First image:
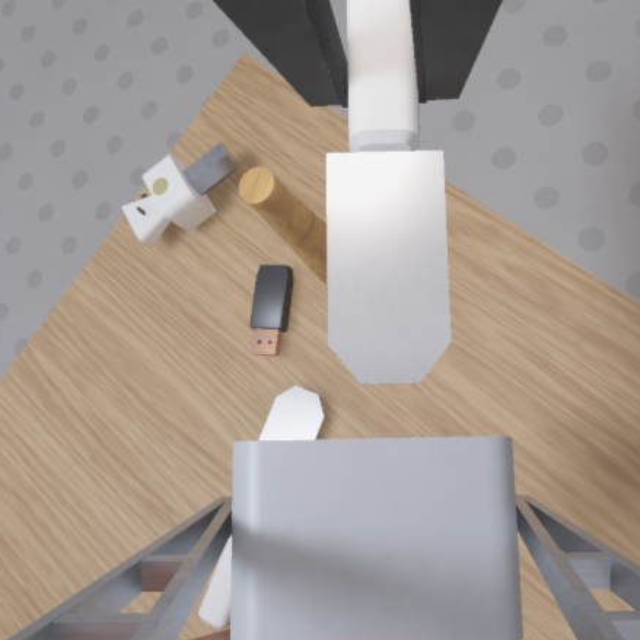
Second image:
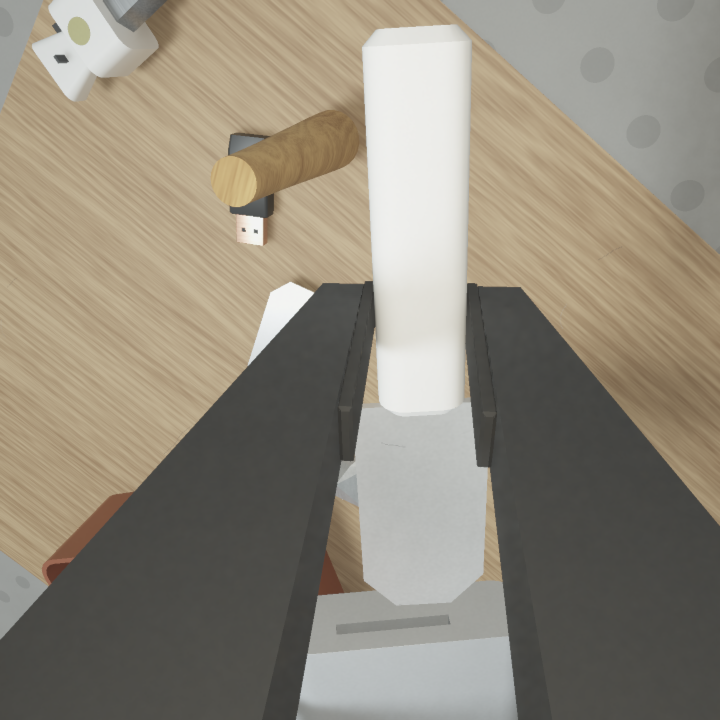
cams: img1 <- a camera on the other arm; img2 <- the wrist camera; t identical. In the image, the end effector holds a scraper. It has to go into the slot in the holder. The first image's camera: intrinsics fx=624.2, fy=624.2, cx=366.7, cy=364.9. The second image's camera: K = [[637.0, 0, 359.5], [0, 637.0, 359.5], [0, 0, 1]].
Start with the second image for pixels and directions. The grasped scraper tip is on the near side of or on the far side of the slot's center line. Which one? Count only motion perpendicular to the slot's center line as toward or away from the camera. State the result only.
near side

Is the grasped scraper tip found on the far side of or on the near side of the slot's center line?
near side

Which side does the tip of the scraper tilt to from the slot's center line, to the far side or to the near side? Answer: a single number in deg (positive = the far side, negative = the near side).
0.0

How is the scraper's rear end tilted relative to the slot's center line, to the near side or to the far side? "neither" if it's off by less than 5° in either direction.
neither

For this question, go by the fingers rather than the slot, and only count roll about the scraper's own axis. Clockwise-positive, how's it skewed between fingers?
-6.6°

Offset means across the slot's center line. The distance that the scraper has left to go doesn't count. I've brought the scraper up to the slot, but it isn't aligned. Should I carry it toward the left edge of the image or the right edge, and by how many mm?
The left edge, 6.8 mm

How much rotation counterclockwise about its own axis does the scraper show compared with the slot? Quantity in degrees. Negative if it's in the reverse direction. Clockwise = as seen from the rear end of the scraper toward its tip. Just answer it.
-2.5
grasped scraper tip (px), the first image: (390, 383)
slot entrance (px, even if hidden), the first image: (359, 439)
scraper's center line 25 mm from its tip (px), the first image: (387, 262)
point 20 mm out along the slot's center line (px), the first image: (357, 342)
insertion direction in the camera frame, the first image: [0.02, 0.99, -0.16]
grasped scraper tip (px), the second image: (423, 602)
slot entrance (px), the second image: (392, 624)
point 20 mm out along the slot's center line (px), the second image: (390, 557)
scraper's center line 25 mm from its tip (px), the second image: (422, 509)
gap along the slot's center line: 10.8 mm
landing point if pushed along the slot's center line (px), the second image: (423, 638)
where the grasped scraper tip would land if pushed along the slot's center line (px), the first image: (392, 438)

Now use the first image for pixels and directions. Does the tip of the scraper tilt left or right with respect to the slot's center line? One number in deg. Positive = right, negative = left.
0.0
